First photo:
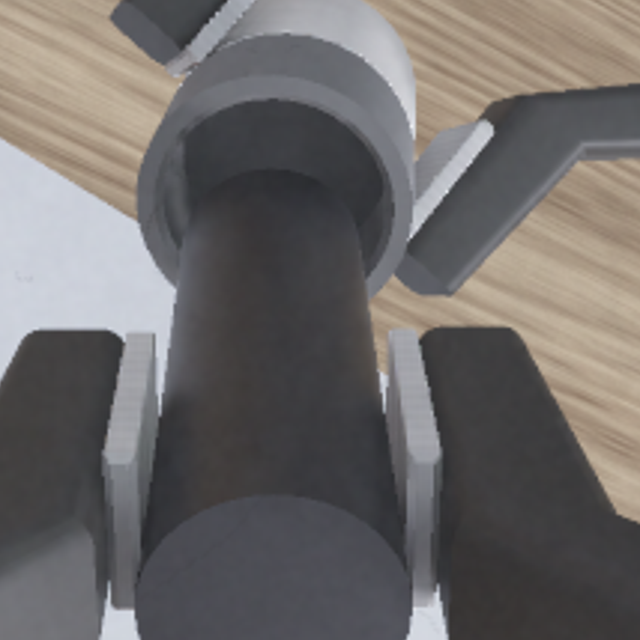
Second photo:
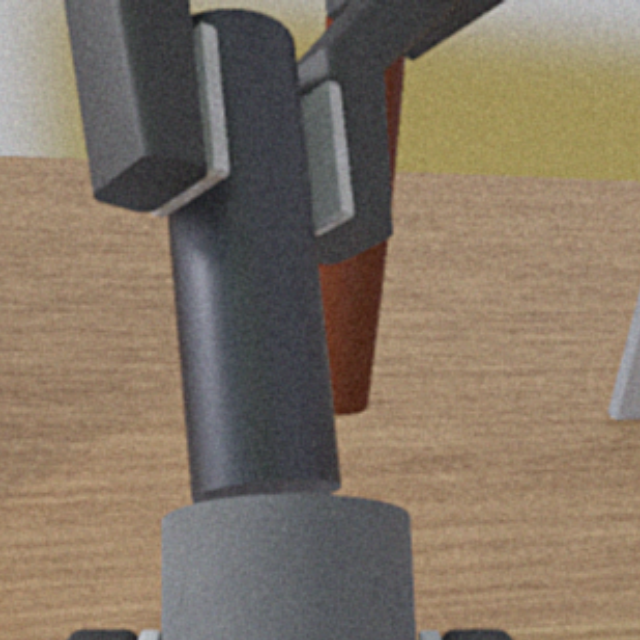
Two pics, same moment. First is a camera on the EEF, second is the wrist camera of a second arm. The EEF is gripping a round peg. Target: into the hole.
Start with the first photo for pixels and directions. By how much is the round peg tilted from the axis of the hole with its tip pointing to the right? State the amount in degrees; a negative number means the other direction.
-6
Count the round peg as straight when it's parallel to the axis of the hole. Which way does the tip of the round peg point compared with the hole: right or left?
Left
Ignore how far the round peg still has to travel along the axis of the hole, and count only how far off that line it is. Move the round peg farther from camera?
No
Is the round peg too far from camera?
Yes
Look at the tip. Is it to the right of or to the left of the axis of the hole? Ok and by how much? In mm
Right, 0.7 mm
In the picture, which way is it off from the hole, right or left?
right
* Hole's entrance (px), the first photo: (273, 207)
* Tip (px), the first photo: (271, 251)
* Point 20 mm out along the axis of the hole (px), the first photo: (245, 314)
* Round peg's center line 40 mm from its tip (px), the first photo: (273, 538)
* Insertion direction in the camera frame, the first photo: [0.10, -0.36, 0.93]
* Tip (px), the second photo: (266, 494)
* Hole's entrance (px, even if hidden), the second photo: (286, 522)
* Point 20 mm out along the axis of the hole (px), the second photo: (282, 325)
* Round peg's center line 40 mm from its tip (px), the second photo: (230, 112)
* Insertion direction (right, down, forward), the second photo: [0.02, 0.98, -0.20]
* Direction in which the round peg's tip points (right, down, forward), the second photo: [0.10, 0.99, -0.13]
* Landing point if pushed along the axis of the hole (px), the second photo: (267, 526)
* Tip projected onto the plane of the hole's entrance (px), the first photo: (274, 235)
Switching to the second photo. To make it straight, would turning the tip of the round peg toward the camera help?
Yes
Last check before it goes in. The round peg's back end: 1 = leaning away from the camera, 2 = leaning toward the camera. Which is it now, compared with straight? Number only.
2
